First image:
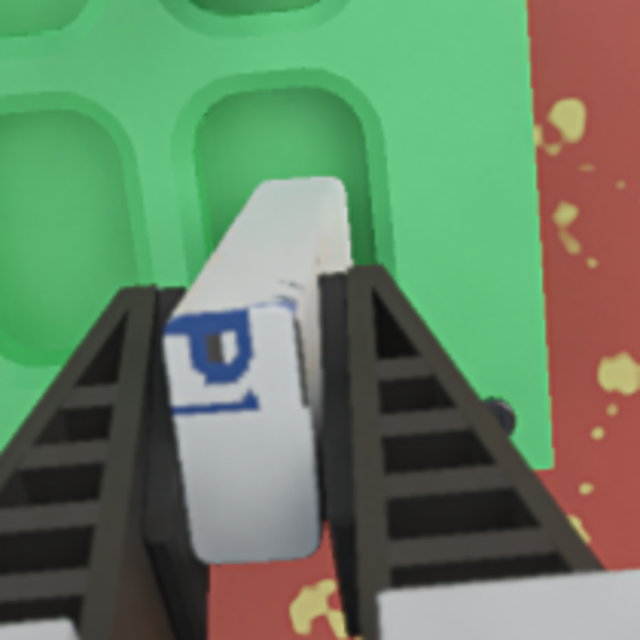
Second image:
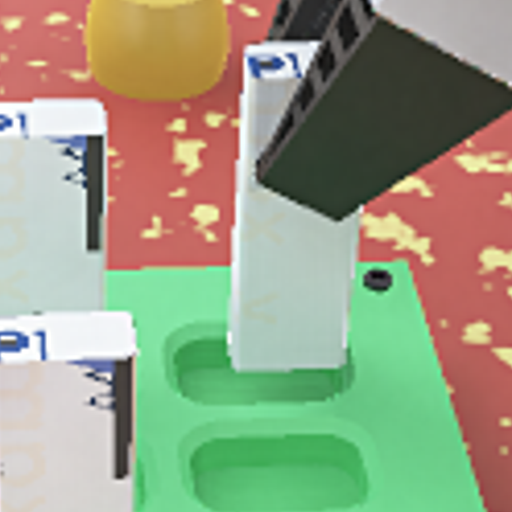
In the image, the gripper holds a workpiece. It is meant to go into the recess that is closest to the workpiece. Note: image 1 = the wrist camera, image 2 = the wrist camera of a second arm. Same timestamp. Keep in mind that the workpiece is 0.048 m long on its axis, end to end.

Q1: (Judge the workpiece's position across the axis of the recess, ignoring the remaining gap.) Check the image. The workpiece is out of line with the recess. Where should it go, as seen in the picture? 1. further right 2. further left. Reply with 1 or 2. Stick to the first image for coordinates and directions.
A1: 2

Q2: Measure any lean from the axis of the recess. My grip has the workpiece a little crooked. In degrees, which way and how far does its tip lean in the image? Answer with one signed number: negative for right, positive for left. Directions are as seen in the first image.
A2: -1.8°

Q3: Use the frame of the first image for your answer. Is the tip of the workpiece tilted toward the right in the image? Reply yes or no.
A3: yes

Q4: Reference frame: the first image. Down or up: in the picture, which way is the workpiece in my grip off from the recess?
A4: down

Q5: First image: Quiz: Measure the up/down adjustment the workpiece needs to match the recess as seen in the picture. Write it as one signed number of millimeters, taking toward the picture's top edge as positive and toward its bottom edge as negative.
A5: +3.9 mm

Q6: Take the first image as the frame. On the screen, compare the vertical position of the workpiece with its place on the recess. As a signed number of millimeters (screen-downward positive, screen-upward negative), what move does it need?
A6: -3.9 mm
